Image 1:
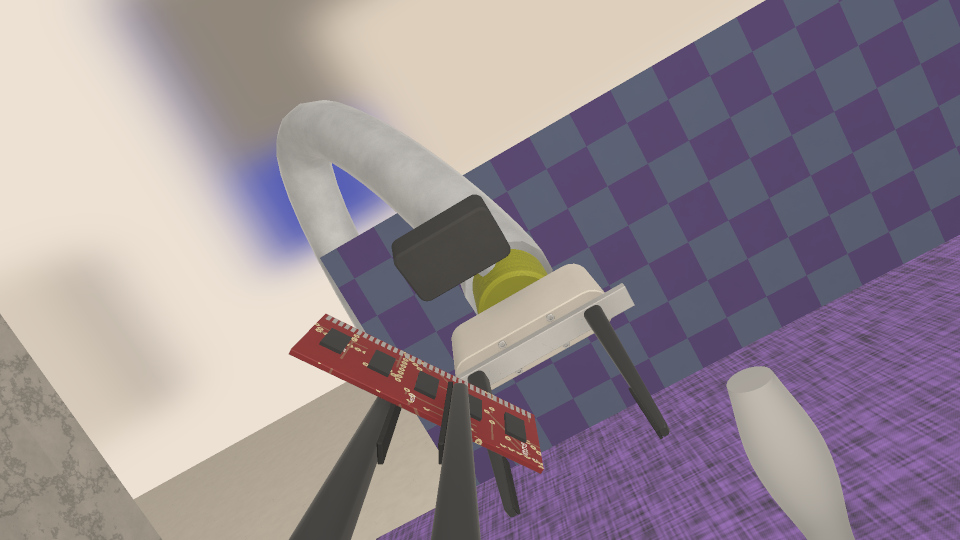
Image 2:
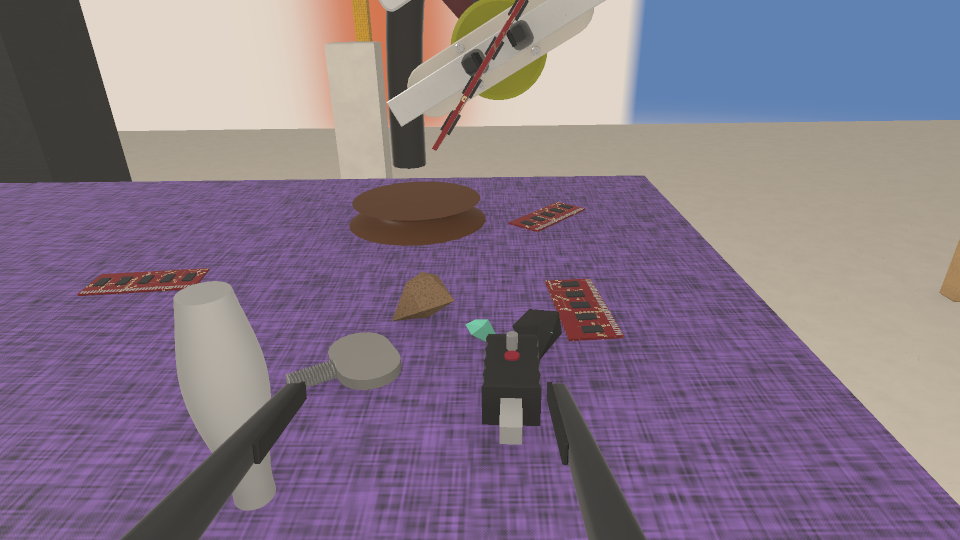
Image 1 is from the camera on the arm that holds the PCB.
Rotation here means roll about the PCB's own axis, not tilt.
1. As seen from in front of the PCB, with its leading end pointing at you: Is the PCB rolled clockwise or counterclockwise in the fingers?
counterclockwise
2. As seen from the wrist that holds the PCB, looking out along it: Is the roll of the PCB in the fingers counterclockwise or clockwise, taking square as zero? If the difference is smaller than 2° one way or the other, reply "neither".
clockwise
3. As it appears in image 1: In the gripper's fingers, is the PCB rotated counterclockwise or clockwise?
clockwise
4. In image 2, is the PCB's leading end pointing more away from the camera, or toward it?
toward
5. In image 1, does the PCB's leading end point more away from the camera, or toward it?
away
